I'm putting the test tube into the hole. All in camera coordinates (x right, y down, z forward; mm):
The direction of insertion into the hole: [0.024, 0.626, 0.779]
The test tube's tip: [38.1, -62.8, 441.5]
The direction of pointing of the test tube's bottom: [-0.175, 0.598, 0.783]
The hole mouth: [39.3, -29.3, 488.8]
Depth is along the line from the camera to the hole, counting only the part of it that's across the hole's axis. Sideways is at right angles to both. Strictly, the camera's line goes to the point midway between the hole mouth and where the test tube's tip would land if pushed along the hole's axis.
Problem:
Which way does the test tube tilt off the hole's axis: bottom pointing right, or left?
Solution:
left

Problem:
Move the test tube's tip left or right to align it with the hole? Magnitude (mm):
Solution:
0.5 mm left

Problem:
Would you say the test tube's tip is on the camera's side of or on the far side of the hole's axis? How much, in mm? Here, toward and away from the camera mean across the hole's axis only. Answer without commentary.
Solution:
3.4 mm to the camera's side

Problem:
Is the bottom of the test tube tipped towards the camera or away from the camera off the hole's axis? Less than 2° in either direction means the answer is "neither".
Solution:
neither
